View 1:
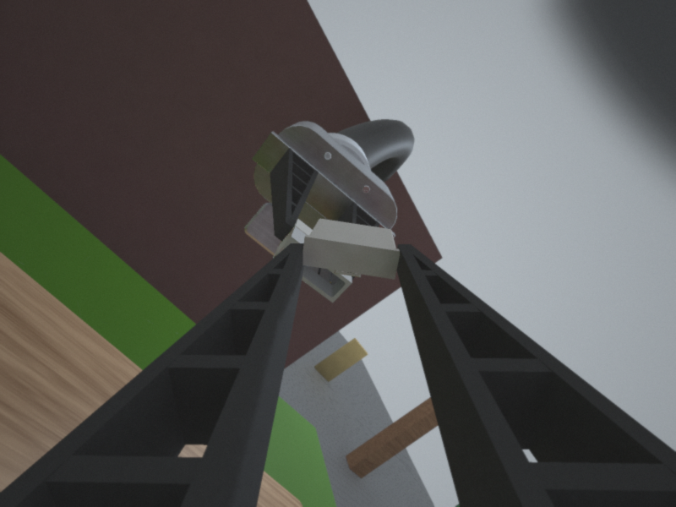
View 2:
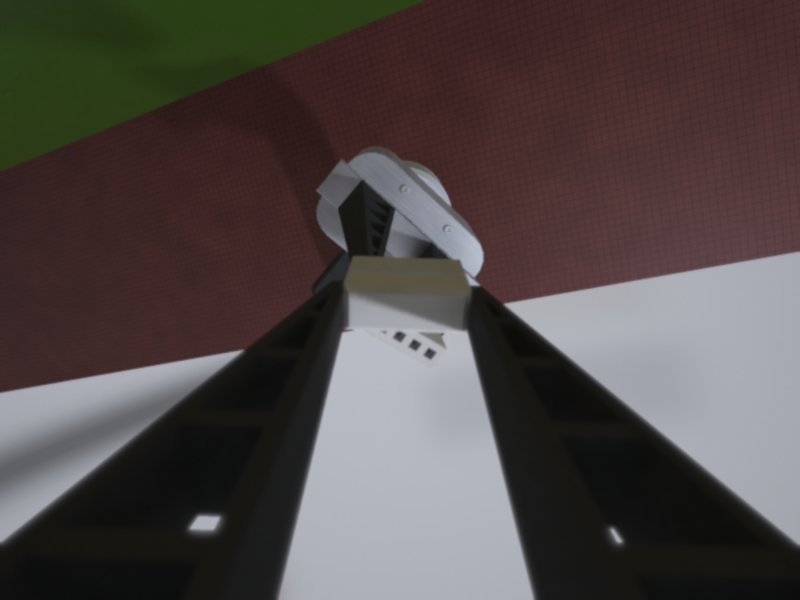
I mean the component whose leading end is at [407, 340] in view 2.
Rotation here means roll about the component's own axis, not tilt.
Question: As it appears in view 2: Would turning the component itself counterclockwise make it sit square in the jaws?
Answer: no

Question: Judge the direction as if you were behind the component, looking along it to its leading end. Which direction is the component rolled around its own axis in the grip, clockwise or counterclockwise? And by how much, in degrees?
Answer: 7.5° clockwise

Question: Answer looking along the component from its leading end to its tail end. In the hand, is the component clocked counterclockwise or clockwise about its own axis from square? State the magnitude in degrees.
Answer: 7.5° counterclockwise

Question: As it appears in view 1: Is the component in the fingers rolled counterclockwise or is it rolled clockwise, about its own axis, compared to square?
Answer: clockwise

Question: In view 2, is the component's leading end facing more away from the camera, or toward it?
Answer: toward
